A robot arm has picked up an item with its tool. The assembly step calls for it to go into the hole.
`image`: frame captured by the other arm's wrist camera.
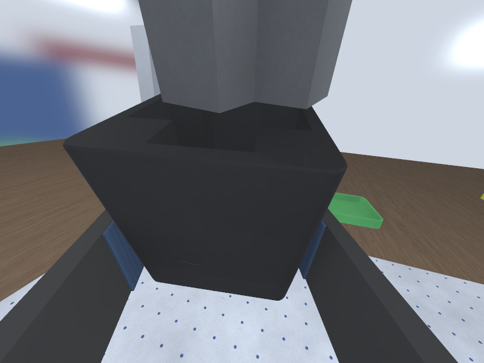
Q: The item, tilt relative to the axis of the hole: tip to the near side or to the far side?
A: near side
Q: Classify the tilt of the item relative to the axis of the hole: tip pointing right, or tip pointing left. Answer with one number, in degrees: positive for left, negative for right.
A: -1
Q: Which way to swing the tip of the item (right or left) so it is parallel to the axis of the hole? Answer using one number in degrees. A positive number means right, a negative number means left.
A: -1
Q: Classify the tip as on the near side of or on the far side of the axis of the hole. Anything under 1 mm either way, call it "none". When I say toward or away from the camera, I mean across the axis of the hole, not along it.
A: far side
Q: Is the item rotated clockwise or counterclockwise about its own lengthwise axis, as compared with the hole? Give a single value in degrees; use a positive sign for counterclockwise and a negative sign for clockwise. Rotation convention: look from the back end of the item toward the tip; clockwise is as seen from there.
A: -27
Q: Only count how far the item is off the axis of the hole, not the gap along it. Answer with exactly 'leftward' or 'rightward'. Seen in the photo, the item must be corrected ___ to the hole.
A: leftward
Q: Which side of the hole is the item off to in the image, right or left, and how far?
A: Right, 5 mm
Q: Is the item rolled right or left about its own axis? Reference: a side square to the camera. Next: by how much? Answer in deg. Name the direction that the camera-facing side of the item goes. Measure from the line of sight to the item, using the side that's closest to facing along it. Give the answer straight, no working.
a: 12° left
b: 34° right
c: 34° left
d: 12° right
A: c
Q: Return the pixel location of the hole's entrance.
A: (223, 110)
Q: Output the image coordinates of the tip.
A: (244, 92)
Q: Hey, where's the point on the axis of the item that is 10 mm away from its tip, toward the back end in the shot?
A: (244, 42)
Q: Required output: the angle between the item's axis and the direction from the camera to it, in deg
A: 81°
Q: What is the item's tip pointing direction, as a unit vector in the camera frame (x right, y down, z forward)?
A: [0.00, 0.81, 0.58]
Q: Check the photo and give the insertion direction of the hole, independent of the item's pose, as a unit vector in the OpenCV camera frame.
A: [-0.03, 0.78, 0.63]
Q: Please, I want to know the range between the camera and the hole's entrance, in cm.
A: 4.8 cm
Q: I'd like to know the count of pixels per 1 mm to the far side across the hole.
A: 1.3
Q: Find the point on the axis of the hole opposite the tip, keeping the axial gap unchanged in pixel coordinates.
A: (223, 95)
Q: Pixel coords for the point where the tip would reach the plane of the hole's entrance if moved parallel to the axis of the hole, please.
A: (243, 106)
